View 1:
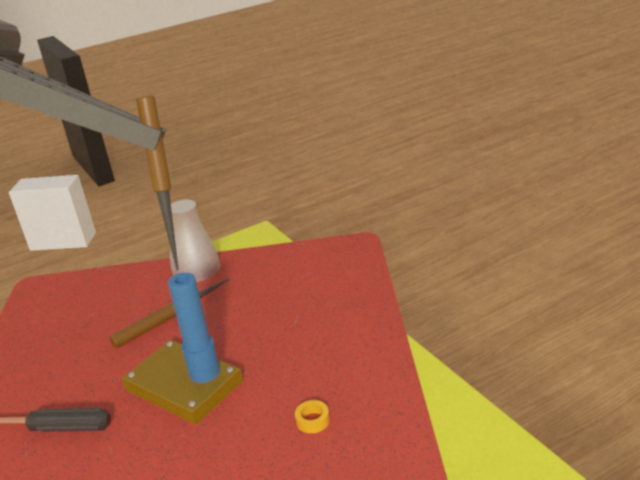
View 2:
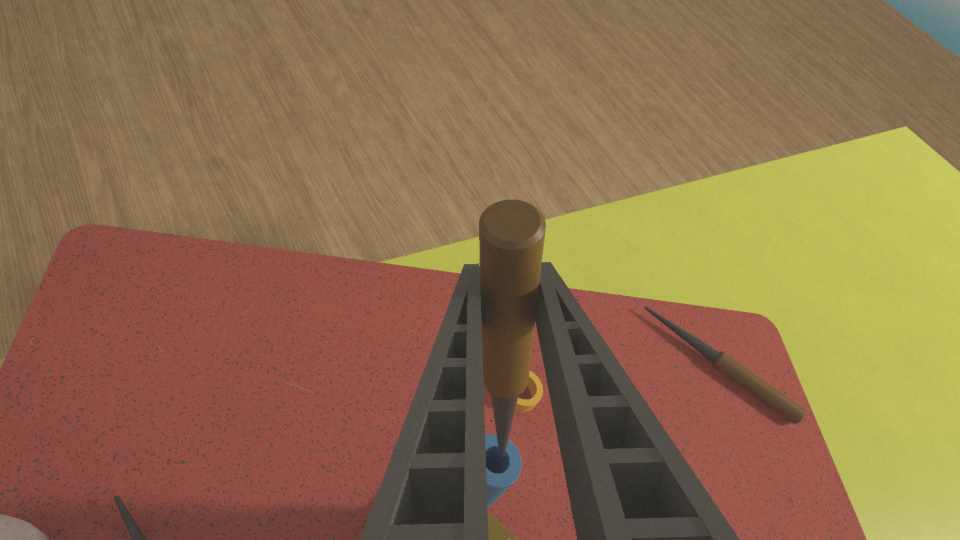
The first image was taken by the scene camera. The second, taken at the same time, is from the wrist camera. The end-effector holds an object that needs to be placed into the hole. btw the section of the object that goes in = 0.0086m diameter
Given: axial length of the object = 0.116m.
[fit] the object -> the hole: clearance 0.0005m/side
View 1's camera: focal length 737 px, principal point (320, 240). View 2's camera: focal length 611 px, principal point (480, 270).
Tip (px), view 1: (177, 270)
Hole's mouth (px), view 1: (181, 279)
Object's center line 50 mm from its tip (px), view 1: (163, 197)
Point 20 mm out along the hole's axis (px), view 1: (175, 254)
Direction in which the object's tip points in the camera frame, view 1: [0.14, 0.97, 0.22]
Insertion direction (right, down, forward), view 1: [0.11, 0.85, 0.51]
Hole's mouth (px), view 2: (496, 459)
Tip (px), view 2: (501, 454)
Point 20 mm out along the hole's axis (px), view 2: (516, 436)
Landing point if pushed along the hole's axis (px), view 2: (494, 462)
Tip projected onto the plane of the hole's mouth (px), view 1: (179, 279)

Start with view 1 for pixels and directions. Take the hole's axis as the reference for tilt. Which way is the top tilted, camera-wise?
Away from the camera.

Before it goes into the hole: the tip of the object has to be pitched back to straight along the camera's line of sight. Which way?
Away from the lens

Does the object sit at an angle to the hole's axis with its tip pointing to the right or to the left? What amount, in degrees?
Left, 3 degrees

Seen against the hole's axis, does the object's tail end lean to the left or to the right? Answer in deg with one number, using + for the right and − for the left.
3

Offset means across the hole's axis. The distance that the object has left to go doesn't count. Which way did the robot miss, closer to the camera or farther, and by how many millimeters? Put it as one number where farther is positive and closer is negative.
+0.9 mm

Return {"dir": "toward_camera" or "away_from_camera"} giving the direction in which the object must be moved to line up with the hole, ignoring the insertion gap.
{"dir": "toward_camera"}
